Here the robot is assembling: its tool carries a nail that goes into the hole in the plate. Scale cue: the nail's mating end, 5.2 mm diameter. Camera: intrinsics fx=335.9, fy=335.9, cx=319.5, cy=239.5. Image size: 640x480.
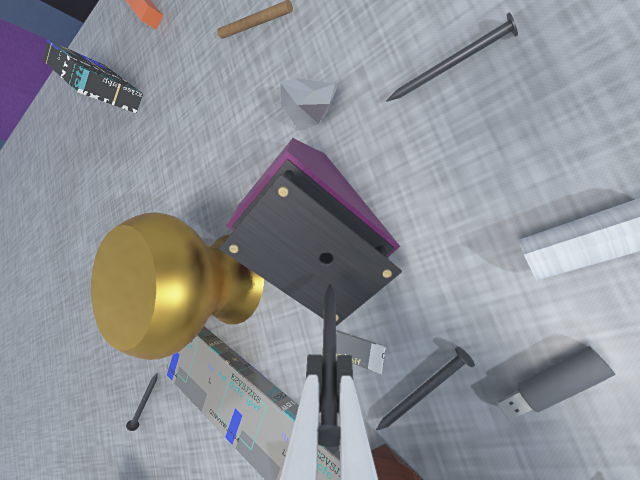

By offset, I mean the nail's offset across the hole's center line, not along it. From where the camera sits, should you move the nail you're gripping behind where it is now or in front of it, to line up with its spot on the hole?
In front
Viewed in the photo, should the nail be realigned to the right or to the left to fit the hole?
Left
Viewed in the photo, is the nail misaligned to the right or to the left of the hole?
Right
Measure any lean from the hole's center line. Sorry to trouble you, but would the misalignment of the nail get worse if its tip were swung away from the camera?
No
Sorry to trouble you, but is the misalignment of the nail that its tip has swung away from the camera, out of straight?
No
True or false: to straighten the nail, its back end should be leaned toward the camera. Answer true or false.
true
